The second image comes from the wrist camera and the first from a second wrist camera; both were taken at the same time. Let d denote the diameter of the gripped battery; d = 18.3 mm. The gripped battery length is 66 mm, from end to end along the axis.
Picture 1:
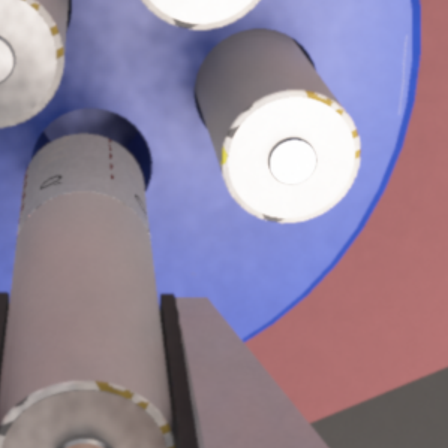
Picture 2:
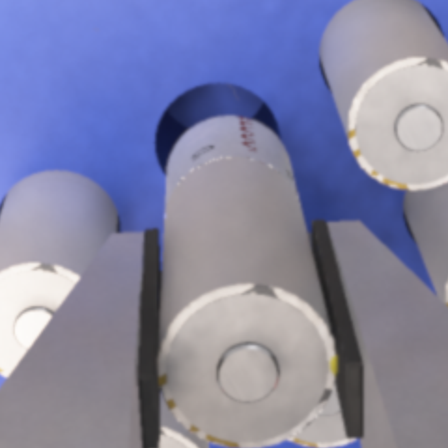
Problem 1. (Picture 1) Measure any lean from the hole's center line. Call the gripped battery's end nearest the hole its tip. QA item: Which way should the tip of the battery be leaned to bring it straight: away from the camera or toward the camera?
The tip should be leaned 4° away from the camera.

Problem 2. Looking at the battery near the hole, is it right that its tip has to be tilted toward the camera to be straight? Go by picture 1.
No

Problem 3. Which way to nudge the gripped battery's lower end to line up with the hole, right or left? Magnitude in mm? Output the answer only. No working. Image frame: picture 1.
Right, 1.3 mm

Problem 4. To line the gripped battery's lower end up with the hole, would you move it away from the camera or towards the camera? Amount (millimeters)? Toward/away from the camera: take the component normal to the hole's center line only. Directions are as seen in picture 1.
Away, 0.7 mm

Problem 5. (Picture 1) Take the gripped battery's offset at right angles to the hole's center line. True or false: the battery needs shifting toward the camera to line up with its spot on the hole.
False

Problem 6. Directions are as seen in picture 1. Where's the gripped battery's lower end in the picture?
(83, 189)

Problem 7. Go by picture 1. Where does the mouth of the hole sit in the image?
(91, 167)

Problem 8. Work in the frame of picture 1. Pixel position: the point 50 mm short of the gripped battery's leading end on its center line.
(84, 374)

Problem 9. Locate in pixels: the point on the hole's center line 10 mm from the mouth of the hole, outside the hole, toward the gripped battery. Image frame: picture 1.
(92, 188)

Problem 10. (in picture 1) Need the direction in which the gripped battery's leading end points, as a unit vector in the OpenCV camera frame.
[-0.04, -0.49, 0.87]

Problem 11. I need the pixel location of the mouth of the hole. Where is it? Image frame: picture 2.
(217, 142)

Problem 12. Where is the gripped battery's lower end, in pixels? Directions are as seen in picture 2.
(229, 175)

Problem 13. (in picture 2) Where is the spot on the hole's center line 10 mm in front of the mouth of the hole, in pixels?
(219, 166)

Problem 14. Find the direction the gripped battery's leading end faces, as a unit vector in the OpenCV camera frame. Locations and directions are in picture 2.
[-0.05, -0.27, 0.96]

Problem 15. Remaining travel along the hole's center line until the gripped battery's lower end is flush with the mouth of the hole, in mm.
12.2 mm

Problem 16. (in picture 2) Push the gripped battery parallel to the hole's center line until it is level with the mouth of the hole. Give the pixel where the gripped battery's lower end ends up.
(226, 146)

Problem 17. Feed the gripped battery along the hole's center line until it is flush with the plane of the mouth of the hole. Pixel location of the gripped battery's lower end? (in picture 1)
(83, 162)

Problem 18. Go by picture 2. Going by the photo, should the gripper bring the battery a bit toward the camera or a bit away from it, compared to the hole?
A bit toward the camera, 0.7 mm.

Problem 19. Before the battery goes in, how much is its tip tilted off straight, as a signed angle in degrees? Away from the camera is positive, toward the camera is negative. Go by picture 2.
+4°

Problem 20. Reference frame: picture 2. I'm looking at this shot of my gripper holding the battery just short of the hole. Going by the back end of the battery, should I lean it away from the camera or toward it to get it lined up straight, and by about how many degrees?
Away from the camera, 4°
